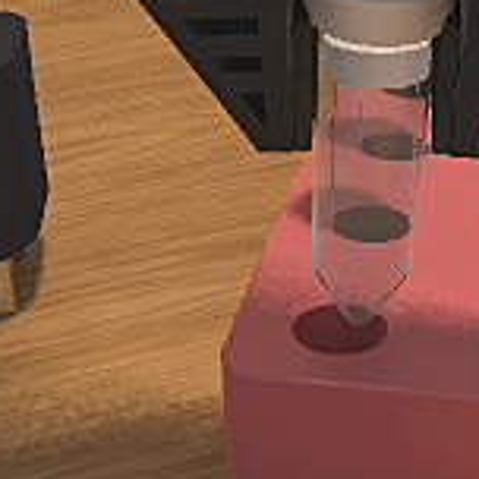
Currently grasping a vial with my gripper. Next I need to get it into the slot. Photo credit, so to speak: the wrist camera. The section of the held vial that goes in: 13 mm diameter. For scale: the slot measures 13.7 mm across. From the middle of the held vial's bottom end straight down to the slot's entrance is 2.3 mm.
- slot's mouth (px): (340, 328)
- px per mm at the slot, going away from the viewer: 3.8

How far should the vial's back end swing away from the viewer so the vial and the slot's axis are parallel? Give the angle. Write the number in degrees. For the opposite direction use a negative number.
+18

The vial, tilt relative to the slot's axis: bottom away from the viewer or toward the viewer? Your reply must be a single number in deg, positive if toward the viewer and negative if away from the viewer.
-18
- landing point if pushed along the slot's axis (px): (357, 330)
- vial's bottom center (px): (358, 317)
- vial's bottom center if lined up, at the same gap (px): (340, 314)
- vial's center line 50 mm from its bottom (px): (376, 33)

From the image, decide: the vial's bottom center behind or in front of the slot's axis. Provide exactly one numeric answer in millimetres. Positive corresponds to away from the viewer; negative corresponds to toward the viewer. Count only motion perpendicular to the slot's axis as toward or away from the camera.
-0.6
